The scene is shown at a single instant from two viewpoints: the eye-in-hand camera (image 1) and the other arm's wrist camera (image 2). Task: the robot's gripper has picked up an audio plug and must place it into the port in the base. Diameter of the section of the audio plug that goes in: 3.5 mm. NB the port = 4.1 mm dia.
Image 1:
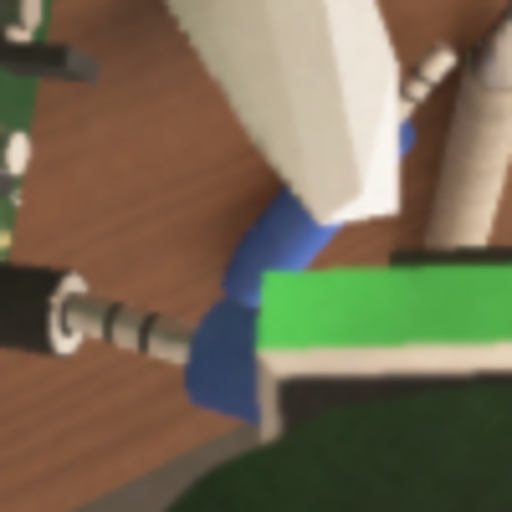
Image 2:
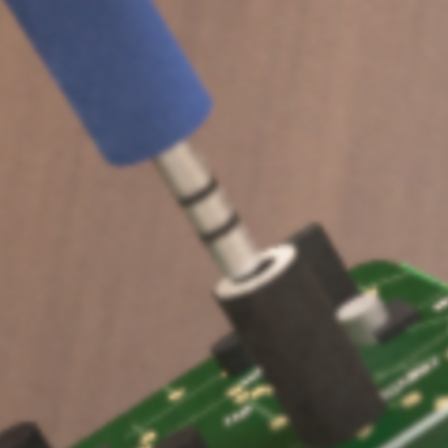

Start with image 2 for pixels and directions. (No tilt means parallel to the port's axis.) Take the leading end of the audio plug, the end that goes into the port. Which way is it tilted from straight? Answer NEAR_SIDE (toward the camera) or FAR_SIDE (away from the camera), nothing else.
FAR_SIDE
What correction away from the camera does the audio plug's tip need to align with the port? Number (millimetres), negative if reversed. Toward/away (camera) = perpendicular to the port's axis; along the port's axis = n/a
-0.4
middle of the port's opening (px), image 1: x=69, y=314
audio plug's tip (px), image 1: x=71, y=308
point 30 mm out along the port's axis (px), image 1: x=398, y=360
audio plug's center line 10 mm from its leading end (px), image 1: x=171, y=339
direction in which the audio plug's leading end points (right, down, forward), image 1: [-0.89, -0.26, 0.37]
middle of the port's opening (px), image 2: x=255, y=271
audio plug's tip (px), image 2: x=245, y=270
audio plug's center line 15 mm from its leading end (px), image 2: x=151, y=118
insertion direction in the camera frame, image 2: [0.43, 0.82, 0.38]
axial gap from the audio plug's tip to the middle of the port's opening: 0.3 mm
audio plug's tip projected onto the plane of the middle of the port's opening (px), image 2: x=247, y=273
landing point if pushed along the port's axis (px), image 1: x=67, y=308
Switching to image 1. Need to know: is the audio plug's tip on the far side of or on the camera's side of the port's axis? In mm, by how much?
0.5 mm to the camera's side
